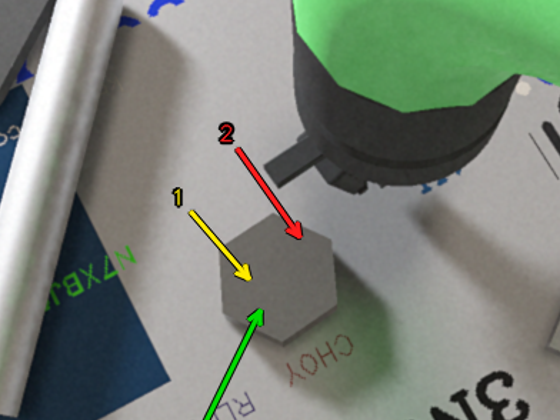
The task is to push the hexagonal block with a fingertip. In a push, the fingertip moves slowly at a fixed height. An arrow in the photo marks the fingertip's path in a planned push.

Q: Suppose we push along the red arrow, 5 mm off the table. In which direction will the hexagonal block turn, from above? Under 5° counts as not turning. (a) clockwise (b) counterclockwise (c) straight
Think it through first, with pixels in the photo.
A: The push goes from (238, 149) to (299, 236).
In the photo, it goes mostly down.
The center of mass is at (278, 280).
The push's line passes right of the center of mass.
Pushing down, right of the center of mass, turns it clockwise.
Answer: a
